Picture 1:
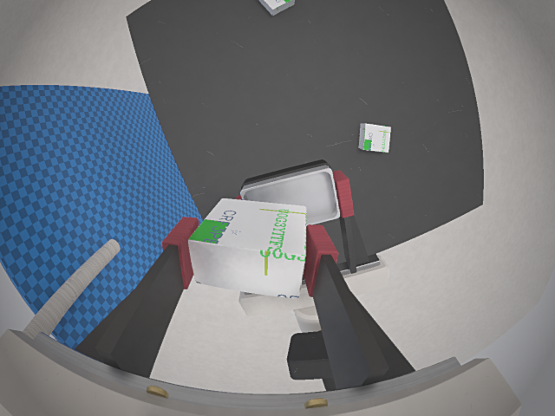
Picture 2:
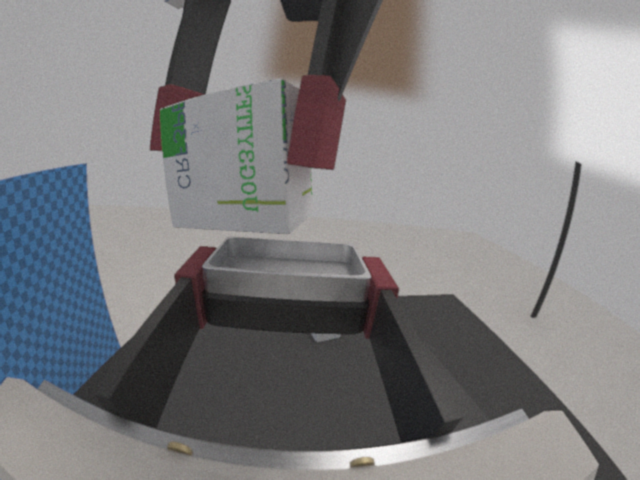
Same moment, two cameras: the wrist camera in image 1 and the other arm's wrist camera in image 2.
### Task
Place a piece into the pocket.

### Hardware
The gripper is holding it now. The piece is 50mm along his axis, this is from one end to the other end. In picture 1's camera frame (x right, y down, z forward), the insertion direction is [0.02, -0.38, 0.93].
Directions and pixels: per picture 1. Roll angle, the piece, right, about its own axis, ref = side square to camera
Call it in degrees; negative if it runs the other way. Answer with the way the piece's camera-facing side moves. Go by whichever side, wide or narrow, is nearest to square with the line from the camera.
-17

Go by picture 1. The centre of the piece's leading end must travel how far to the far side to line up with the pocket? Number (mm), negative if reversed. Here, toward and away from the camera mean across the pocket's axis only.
-7

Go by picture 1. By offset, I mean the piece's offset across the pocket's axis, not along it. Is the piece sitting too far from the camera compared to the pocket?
Yes

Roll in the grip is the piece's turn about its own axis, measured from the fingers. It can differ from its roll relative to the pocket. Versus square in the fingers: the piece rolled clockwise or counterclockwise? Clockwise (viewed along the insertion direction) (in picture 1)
Counterclockwise

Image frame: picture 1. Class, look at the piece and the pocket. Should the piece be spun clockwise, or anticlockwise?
anticlockwise

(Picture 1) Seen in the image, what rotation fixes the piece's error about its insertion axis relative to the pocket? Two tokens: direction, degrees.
anticlockwise 18

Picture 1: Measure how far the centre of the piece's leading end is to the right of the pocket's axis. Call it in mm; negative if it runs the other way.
-19

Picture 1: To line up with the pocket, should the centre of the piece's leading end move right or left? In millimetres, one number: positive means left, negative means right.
-19

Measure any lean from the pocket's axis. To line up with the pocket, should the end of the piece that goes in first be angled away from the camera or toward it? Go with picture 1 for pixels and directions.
away

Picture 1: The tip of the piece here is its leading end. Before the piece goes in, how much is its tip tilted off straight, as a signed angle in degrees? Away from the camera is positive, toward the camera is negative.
-4°

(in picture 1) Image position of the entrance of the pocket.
(291, 204)

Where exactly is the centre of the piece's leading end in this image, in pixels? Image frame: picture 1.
(262, 221)

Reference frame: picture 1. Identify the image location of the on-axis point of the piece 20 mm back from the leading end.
(256, 238)

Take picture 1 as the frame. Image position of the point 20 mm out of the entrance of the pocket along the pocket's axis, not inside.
(292, 216)

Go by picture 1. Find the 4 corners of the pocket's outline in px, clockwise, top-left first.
(241, 192), (329, 170), (338, 216), (256, 236)

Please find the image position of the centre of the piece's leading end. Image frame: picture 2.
(240, 219)

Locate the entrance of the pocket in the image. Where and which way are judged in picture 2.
(288, 254)

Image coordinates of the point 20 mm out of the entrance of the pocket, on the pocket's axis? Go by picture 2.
(290, 208)

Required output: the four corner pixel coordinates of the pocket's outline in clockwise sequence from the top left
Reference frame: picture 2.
(229, 236), (351, 244), (368, 275), (205, 265)

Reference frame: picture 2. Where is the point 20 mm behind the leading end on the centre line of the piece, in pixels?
(235, 171)

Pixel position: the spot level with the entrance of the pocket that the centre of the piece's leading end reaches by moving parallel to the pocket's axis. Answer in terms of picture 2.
(240, 251)

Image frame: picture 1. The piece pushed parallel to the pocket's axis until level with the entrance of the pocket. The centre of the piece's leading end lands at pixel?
(263, 212)
